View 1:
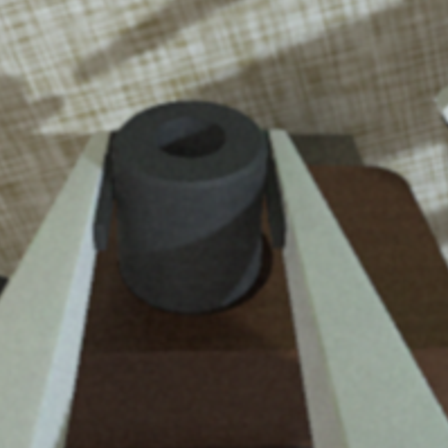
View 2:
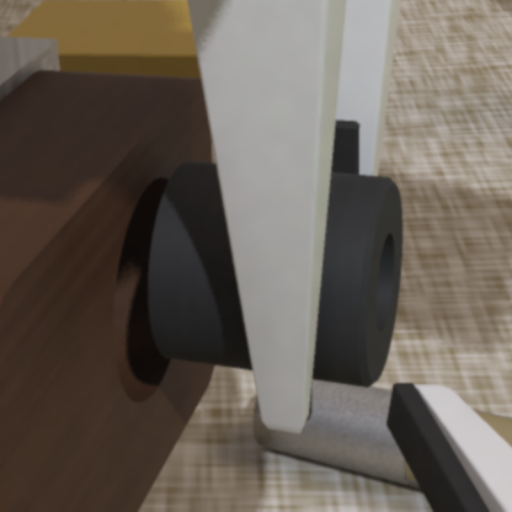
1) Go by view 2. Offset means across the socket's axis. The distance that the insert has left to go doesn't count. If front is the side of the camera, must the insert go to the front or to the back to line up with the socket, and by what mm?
To the back, 0.9 mm.
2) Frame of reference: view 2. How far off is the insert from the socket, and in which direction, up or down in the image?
3.7 mm up
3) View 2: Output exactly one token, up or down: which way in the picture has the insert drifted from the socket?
up
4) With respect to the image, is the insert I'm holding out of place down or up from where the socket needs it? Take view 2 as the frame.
up
